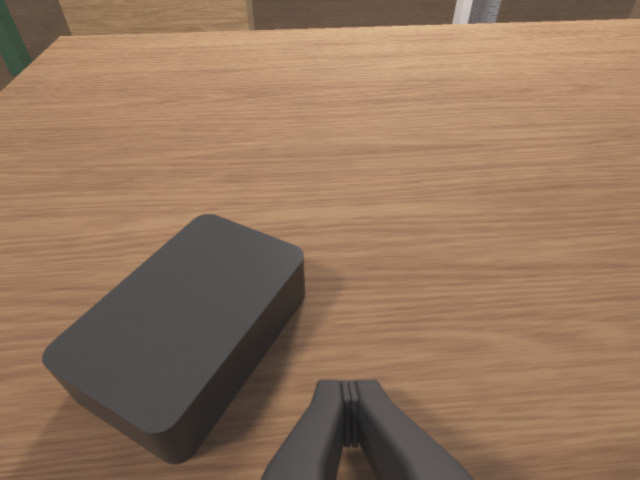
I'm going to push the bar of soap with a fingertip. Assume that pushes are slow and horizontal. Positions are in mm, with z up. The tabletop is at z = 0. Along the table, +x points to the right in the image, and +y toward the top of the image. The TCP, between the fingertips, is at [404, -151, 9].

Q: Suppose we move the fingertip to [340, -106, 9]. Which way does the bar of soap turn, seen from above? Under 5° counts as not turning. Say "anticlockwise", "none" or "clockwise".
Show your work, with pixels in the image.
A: The push goes from [347, 401] to [192, 298].
In the image, it goes mostly left.
The center of mass is at [194, 318]. Projected to the push's height, it's at [196, 324].
The push's line passes above the center of mass.
Pushing left, above the center of mass, turns it counterclockwise.
Answer: anticlockwise

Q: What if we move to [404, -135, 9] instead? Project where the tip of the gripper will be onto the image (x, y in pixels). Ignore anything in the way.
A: [345, 359]

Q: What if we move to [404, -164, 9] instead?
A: [349, 439]

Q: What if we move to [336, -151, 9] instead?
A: [149, 401]
